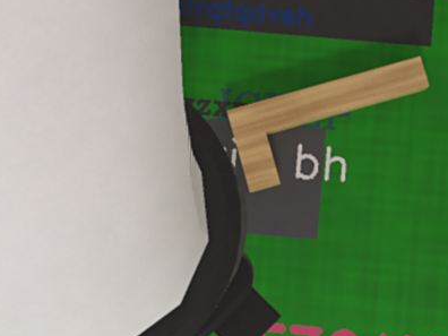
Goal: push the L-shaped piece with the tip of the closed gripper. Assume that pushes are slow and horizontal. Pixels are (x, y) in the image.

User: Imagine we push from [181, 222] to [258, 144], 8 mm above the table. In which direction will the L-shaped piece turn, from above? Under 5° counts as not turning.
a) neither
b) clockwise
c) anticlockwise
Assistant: a
